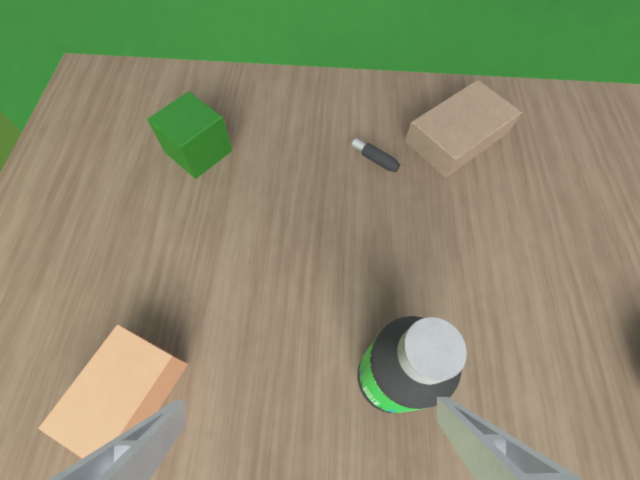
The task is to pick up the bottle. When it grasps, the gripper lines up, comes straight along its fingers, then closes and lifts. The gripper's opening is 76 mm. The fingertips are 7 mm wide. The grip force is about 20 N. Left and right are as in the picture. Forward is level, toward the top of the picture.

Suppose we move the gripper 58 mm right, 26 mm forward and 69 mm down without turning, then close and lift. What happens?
It's held firmly, and lifts cleanly.
